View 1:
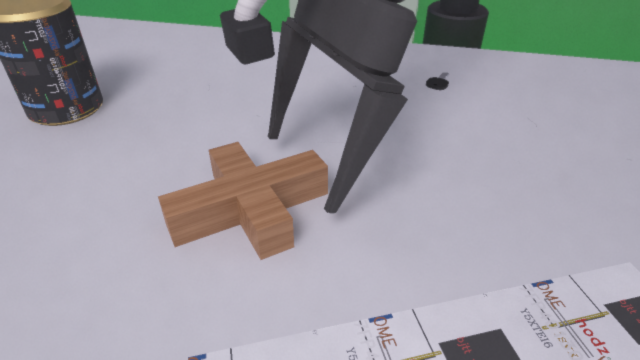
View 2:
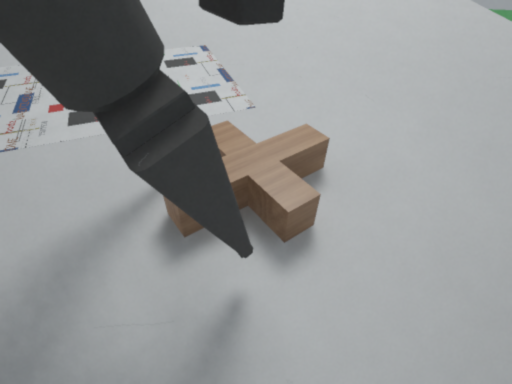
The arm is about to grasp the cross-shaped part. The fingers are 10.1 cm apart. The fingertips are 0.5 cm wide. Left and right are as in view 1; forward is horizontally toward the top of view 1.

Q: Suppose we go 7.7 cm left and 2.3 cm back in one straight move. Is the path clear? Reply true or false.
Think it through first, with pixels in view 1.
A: Path of the gripper's tip: (298, 170) to (195, 189)
Height above the table: 2.0 cm to 2.0 cm
After 2.8 cm, a finger hits the cross-shaped part at (288, 219).
Answer: false
